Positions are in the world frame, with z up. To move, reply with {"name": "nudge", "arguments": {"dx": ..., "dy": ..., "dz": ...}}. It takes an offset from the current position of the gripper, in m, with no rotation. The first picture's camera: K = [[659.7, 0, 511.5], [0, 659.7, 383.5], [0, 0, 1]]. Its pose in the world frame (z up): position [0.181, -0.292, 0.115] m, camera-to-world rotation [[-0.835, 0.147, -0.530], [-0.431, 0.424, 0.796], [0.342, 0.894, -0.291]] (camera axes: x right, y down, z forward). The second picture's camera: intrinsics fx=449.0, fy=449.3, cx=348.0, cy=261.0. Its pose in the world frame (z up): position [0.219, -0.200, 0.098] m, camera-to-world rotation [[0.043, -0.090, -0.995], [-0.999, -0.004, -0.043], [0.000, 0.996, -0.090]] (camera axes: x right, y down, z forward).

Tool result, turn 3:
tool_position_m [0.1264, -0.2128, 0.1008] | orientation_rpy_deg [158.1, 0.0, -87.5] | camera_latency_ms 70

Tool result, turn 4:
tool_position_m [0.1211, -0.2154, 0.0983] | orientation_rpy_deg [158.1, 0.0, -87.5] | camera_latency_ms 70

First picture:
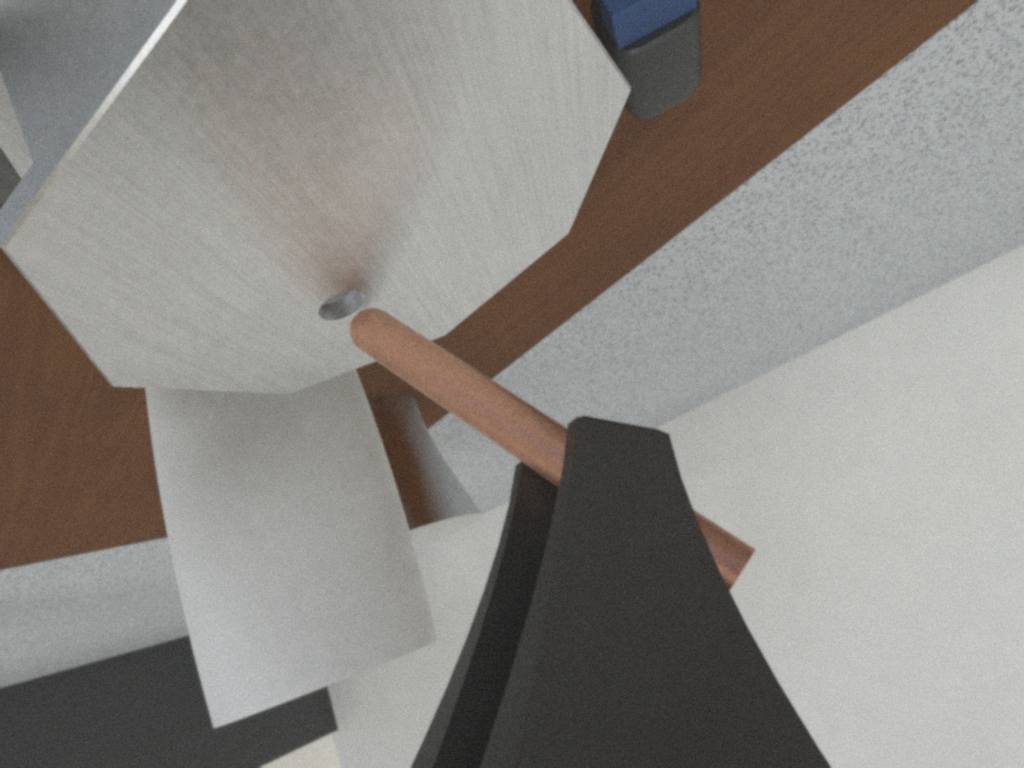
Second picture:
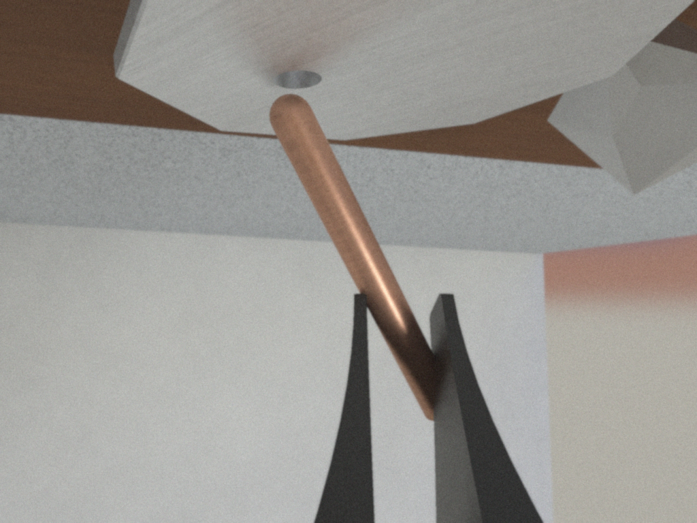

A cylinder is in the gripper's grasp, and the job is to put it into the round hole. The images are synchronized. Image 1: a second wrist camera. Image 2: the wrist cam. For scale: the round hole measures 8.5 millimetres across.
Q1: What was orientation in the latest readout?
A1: [158.1, 0.0, -87.5]
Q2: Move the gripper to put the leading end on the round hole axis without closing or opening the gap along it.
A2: {"name": "nudge", "arguments": {"dx": 0.0031, "dy": -0.0034, "dz": 0.0001}}
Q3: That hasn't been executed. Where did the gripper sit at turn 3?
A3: [0.1264, -0.2128, 0.1008]
